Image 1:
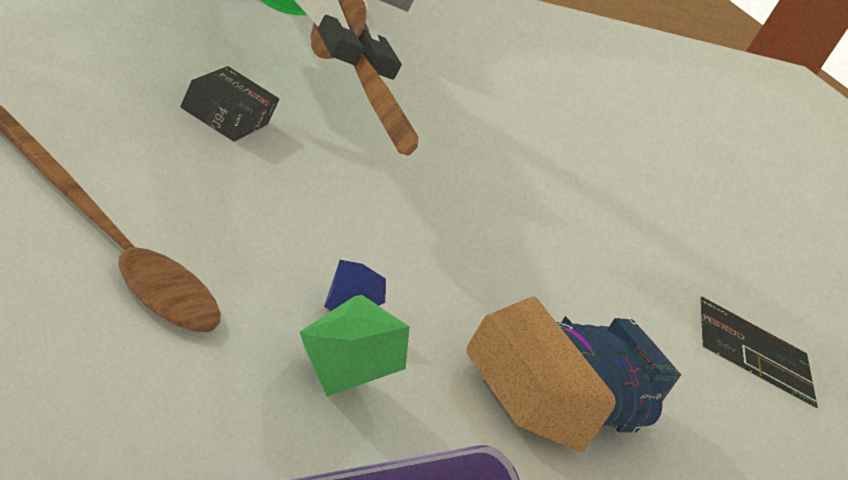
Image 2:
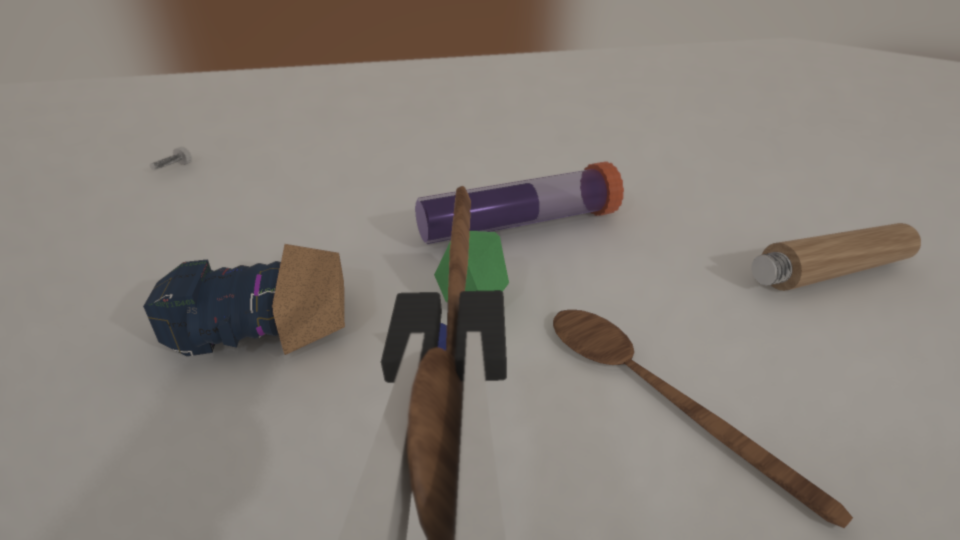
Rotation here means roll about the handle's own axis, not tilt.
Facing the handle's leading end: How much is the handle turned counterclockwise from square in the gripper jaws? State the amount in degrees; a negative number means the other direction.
-20
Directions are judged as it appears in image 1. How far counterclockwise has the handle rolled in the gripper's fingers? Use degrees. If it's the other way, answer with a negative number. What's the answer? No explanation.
-20
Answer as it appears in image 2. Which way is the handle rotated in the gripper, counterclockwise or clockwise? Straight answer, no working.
counterclockwise
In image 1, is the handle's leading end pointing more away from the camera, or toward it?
toward
